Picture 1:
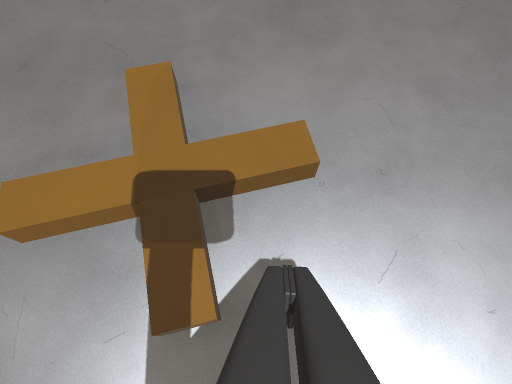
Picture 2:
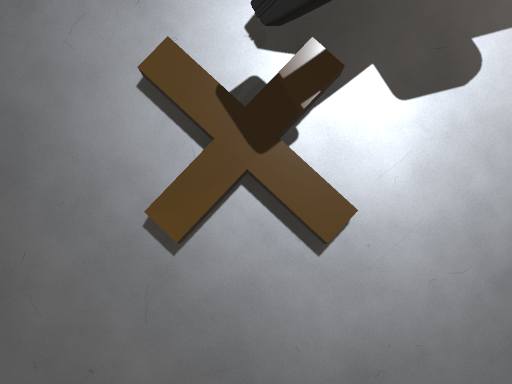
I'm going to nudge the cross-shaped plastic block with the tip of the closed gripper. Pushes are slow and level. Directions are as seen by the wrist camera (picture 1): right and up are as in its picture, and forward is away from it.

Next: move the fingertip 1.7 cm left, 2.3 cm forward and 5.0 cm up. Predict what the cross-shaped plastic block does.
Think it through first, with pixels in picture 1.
The push goes from (286, 281) to (242, 152).
In picture 1, it goes mostly up.
The center of mass is at (167, 179).
The push's line passes right of the center of mass.
Pushing up, right of the center of mass, turns it counterclockwise.
Answer: It slides, and turns counterclockwise by about 15° (seen from above).

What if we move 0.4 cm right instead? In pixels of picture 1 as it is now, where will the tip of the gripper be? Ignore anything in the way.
(296, 281)

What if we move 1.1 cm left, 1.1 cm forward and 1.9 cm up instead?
(256, 227)
